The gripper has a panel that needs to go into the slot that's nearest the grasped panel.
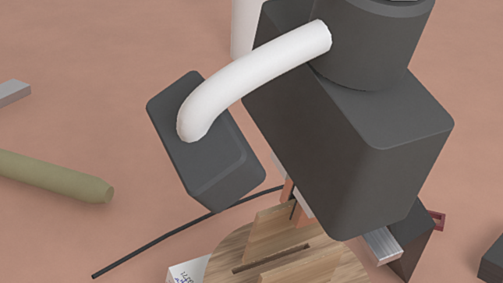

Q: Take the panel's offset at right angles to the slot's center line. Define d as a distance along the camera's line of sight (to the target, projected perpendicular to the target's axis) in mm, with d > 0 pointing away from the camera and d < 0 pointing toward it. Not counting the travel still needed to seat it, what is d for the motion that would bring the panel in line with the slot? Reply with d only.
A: 1.8
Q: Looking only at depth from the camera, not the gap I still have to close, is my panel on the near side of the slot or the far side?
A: It's on the near side.
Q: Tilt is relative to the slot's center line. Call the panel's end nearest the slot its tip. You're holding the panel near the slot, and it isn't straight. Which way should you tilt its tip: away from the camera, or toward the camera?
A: toward
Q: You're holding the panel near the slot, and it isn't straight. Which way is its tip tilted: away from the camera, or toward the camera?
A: away
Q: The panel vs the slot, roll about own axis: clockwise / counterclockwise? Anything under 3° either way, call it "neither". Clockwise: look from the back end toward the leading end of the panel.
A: neither
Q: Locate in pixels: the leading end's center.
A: [283, 246]
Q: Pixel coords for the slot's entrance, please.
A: [271, 258]
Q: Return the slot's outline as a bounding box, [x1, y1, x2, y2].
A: [231, 242, 310, 274]
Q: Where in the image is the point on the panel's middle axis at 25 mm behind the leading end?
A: [291, 226]
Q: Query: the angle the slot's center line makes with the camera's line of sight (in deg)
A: 35°
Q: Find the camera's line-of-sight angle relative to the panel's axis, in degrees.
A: 29°
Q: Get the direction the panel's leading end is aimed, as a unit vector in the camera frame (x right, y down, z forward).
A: [-0.18, 0.65, 0.73]
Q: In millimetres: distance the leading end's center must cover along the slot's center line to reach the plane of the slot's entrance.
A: 17.1 mm
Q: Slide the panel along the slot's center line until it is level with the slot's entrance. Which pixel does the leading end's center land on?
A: [277, 262]
